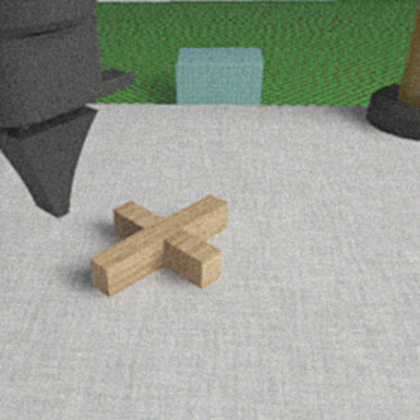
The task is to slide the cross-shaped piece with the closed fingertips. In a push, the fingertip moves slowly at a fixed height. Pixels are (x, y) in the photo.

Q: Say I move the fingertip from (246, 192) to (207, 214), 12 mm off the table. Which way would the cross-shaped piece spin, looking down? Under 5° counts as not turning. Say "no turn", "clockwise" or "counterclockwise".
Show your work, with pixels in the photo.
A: In the photo, it goes mostly left.
The center of mass is at (164, 242).
The push's line passes through the center of mass.
Pushing left, through the center of mass, slides it with almost no turn.
Answer: no turn
